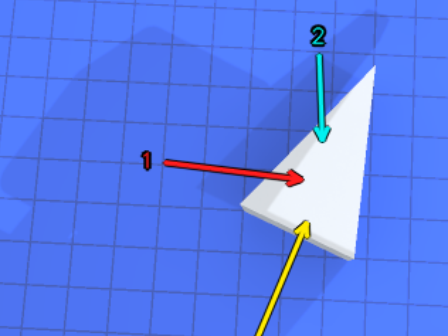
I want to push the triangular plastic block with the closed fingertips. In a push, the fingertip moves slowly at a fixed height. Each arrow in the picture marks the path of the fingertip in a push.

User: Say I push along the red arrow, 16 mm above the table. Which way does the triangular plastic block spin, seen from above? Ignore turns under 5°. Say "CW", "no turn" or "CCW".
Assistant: CCW
